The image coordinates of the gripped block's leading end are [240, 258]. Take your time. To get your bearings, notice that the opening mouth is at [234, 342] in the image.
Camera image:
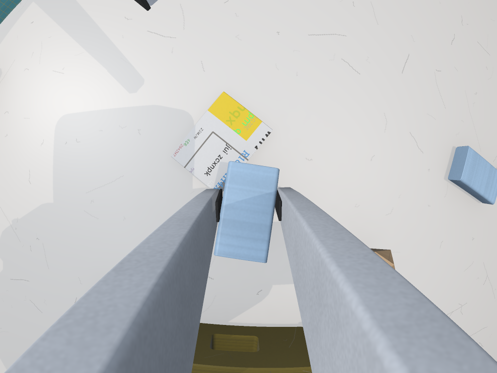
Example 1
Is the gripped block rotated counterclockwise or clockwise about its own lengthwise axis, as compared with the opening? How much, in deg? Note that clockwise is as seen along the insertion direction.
1° clockwise

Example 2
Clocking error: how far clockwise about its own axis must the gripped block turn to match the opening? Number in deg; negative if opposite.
-1

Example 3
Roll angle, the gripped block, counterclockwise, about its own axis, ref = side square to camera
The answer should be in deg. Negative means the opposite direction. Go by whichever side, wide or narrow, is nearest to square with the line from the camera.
1

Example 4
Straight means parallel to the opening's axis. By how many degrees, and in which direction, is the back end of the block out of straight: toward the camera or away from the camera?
14°, away from the camera

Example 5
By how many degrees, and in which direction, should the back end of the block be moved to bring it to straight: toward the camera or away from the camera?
14°, toward the camera

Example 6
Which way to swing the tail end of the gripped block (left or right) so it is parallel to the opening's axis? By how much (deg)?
5° left

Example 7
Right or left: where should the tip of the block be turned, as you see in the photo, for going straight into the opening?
right

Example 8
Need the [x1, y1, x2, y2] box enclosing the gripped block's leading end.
[213, 253, 267, 263]

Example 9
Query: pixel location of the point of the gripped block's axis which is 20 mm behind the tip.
[248, 199]

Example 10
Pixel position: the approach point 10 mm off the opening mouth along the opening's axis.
[236, 321]

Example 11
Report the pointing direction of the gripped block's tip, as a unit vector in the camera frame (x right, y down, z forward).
[-0.15, 0.97, -0.18]

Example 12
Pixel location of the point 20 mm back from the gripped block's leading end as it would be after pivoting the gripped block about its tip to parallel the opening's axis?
[243, 199]

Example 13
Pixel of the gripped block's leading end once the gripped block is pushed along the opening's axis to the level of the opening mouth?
[235, 342]

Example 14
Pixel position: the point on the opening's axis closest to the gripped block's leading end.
[239, 258]
